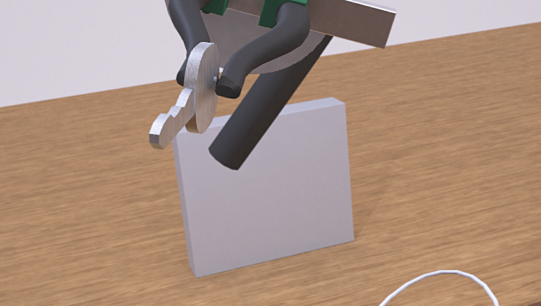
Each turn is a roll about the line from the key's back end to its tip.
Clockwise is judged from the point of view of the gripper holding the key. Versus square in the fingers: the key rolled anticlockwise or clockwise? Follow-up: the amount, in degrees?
clockwise, 10.9°
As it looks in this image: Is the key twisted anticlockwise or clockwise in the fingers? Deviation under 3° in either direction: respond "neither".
anticlockwise
